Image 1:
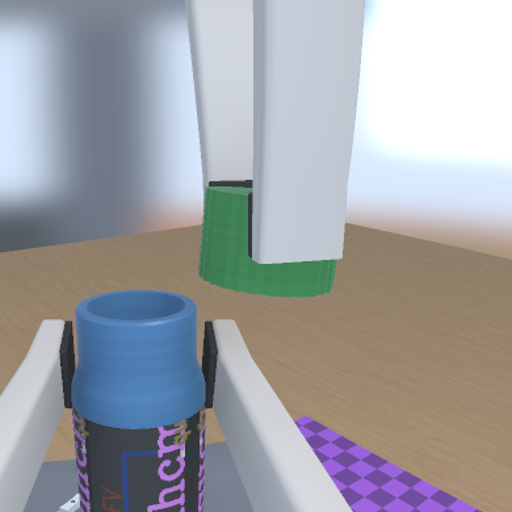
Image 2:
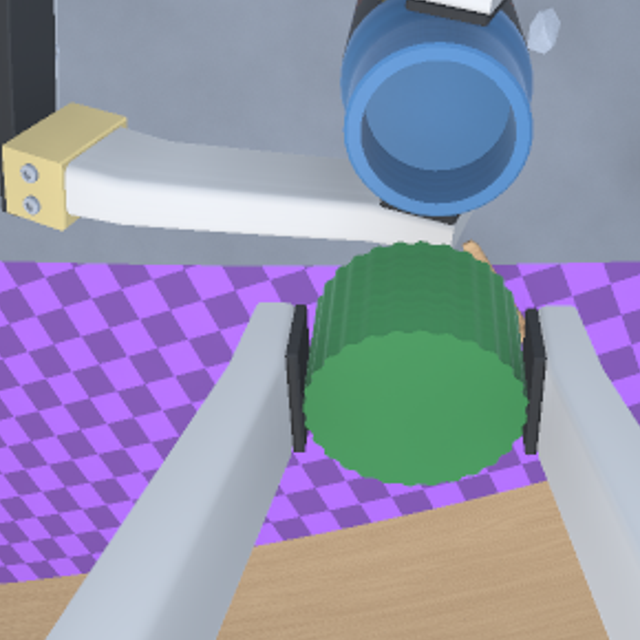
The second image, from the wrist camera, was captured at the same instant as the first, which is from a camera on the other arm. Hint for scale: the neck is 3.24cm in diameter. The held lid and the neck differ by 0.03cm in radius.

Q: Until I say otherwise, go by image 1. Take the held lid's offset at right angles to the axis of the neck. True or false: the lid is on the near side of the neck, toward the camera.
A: False

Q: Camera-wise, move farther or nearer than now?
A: Nearer

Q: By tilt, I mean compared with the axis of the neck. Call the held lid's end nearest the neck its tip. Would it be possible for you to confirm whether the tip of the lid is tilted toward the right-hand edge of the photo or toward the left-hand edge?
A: It is tilted toward the left-hand edge.

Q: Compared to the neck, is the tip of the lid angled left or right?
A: Left.

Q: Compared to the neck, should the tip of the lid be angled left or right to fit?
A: Right.

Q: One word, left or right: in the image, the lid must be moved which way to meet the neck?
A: left
